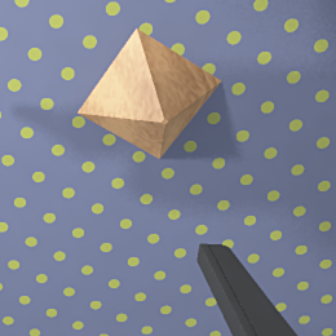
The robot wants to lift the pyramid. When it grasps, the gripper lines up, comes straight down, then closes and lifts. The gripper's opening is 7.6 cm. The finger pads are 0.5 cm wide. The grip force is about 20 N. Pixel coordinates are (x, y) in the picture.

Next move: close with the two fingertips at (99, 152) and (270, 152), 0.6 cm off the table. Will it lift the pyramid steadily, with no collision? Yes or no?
No
